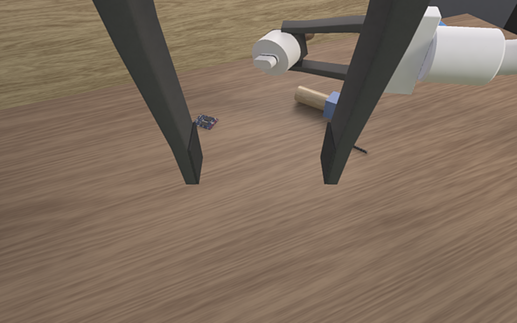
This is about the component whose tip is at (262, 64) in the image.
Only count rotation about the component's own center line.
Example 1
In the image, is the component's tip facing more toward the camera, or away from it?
Toward
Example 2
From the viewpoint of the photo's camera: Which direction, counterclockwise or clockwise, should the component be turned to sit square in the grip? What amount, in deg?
Clockwise, 14.9 deg
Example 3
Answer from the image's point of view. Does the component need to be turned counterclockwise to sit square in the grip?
No
